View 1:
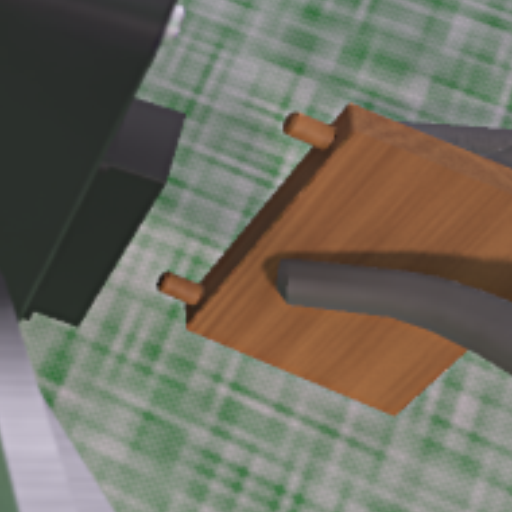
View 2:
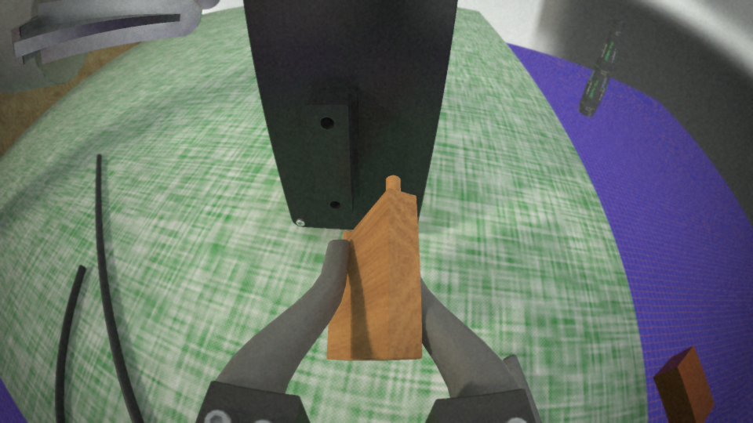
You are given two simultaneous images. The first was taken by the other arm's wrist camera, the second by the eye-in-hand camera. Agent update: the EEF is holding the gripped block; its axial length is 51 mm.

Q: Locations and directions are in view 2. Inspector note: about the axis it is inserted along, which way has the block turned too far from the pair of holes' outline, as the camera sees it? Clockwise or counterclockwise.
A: clockwise

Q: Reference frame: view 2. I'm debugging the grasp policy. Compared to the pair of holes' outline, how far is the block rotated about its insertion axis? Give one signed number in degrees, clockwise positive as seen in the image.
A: 22°

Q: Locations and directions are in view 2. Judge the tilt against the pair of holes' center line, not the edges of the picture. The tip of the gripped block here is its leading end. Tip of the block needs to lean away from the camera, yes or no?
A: Yes

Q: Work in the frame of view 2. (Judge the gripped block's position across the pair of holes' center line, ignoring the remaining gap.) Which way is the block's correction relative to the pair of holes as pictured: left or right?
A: Left

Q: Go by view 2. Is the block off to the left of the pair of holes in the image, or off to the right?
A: It's off to the right.

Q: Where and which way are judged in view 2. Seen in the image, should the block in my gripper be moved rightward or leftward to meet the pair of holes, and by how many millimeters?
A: Leftward, 15 mm

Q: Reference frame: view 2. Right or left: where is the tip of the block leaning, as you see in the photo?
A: left

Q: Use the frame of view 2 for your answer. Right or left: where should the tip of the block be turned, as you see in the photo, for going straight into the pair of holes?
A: right

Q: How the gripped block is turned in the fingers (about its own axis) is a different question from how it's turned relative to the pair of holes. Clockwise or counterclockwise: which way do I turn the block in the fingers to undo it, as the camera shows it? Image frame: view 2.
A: counterclockwise

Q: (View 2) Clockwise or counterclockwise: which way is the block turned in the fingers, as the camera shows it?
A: clockwise

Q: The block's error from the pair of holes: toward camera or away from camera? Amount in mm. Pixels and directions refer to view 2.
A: Away from camera, 3 mm.

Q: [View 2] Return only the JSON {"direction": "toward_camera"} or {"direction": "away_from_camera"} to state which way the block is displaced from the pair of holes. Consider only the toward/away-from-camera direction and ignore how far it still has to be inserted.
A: {"direction": "away_from_camera"}

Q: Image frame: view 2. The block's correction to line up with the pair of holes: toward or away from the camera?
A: Toward
